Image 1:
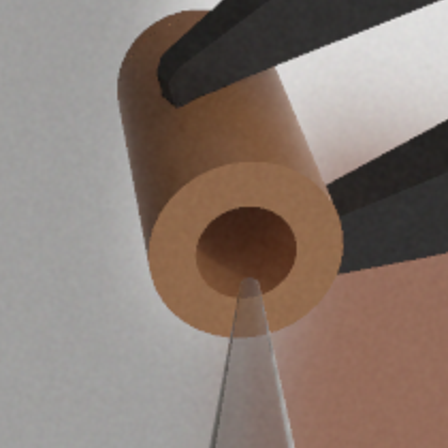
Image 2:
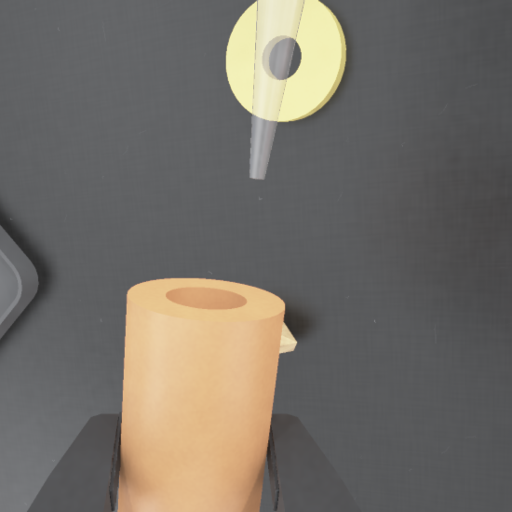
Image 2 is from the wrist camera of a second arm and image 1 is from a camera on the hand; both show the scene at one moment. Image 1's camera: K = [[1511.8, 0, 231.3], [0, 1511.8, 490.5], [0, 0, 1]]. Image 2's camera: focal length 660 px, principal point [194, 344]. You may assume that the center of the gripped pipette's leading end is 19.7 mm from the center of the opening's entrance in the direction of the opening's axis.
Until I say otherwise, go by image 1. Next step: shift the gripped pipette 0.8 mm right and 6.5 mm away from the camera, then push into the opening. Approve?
No. Swing the gripped pipette's back end 7 degrees right and 3 degrees away from the camera, pivoting on its tip. Then make that move, and push it straight in.
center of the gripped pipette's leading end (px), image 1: [249, 286]
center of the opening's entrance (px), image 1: [246, 253]
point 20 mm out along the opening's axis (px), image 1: [269, 329]
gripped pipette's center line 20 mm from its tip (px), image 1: [250, 373]
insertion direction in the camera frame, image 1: [-0.13, -0.59, 0.79]
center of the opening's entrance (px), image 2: [206, 297]
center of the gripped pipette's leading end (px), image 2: [256, 178]
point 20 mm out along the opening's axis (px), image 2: [216, 174]
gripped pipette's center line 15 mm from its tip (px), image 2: [270, 78]
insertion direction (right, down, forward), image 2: [-0.08, 0.94, 0.33]
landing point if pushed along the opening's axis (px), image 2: [244, 298]
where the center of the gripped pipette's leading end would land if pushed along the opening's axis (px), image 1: [228, 213]
